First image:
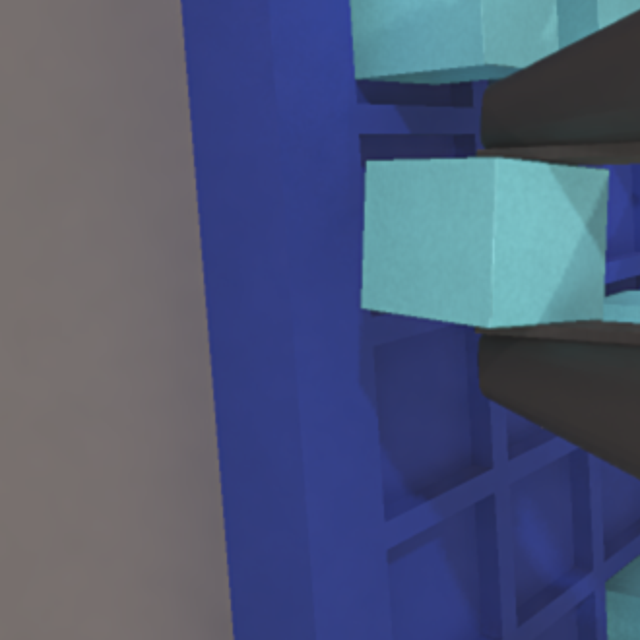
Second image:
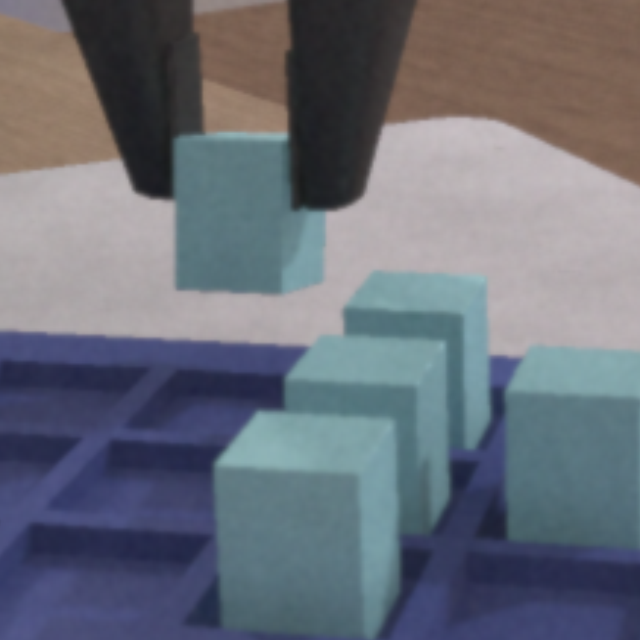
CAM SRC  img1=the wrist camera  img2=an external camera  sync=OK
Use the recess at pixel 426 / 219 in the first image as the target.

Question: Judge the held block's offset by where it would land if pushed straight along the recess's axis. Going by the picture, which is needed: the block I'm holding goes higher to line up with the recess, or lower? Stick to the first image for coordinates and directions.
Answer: higher
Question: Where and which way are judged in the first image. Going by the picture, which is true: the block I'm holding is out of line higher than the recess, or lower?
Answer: lower
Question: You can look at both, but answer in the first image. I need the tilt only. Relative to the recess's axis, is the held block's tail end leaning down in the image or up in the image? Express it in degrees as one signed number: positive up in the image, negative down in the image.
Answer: -2
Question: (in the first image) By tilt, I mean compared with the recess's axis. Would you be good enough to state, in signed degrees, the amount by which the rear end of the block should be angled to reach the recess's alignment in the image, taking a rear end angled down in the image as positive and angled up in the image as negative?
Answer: -2°
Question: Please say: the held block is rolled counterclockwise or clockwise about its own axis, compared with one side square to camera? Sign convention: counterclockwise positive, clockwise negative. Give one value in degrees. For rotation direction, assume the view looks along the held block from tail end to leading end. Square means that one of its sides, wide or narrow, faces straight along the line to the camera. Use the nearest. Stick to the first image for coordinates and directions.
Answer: 2
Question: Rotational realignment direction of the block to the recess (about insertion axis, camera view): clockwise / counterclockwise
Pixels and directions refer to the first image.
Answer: counterclockwise
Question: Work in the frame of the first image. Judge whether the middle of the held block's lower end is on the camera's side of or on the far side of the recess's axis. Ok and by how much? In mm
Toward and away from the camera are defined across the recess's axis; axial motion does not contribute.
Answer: 16.5 mm to the camera's side
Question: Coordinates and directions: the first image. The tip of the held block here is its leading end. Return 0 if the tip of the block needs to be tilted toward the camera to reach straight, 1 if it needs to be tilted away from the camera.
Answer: 0
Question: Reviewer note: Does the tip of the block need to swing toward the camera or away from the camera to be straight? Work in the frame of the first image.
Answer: The tip needs to swing 11° toward the camera.
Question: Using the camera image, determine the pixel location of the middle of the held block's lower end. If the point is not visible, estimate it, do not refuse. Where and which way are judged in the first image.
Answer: (422, 235)
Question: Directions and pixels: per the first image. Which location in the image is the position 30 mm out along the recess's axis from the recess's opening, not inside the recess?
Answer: (592, 218)
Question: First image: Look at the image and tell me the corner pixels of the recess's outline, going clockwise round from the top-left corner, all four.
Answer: (358, 133), (475, 133), (483, 291), (371, 317)
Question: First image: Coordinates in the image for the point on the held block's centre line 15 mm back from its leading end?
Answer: (498, 240)
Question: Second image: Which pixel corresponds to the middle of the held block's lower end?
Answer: (251, 286)
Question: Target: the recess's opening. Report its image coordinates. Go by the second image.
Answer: (229, 402)
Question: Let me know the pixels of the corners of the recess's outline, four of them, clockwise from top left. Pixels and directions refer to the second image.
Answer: (177, 369), (333, 377), (287, 438), (120, 428)
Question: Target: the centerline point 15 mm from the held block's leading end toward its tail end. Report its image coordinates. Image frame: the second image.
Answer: (251, 194)
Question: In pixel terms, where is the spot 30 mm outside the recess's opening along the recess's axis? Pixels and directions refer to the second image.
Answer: (220, 219)
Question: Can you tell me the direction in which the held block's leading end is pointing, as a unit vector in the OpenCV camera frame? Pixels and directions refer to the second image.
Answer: [-0.01, 1.00, 0.09]
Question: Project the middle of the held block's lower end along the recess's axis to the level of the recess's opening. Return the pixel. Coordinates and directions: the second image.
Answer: (255, 365)
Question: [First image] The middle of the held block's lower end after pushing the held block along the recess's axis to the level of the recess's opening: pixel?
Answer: (347, 235)
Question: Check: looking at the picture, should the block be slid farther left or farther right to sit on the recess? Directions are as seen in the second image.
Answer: Farther left
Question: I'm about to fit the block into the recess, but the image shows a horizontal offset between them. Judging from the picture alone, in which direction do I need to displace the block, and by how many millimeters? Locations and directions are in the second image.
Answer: Left, 4.3 mm.
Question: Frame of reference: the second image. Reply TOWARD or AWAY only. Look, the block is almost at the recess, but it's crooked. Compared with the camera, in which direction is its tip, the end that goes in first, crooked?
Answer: TOWARD
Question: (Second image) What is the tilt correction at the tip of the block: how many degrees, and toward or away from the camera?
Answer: 11° away from the camera
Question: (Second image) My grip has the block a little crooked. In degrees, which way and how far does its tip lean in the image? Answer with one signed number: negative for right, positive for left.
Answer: 3°
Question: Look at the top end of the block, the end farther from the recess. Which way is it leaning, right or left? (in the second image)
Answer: Right
